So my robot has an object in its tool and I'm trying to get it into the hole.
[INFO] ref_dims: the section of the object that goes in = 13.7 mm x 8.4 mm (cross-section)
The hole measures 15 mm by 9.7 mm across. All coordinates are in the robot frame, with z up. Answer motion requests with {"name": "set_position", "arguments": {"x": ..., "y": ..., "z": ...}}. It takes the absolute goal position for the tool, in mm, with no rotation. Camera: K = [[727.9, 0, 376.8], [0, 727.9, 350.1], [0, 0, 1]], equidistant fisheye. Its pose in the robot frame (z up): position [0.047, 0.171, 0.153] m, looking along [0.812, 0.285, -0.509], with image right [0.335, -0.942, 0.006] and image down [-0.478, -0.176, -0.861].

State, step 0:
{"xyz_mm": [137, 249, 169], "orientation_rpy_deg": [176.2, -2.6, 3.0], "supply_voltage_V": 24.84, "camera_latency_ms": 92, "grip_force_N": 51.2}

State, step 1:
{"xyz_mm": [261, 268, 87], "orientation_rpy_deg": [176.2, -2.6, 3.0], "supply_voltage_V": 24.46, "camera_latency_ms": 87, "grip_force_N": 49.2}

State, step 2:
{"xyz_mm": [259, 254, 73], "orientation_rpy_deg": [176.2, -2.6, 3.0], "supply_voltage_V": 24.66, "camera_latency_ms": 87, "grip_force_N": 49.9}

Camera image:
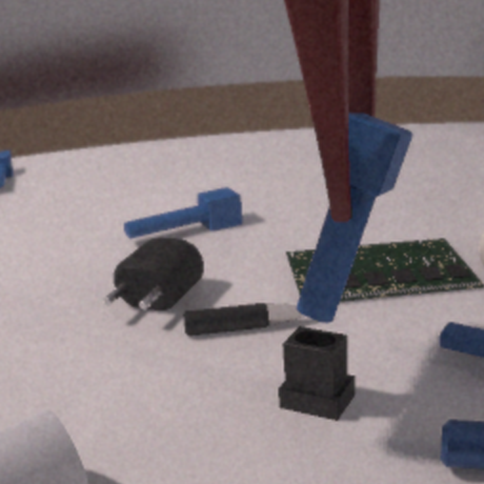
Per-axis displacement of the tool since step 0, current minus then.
[122, 5, -96]
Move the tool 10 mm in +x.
{"name": "set_position", "arguments": {"x": 269, "y": 254, "z": 73}}
